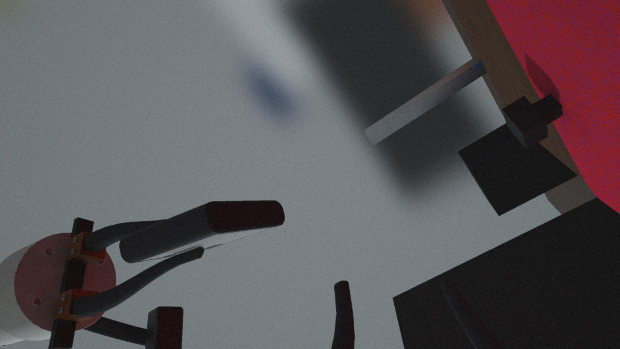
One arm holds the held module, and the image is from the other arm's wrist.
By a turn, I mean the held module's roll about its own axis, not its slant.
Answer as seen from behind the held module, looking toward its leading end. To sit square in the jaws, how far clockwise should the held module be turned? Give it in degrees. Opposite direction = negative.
-19
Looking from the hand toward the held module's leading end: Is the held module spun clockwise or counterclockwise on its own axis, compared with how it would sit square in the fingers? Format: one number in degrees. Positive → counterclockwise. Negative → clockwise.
-19
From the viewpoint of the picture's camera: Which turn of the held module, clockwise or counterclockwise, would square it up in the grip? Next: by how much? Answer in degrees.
Clockwise, 19°
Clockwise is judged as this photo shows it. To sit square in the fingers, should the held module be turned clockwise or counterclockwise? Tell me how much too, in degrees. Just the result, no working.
Clockwise, 19°
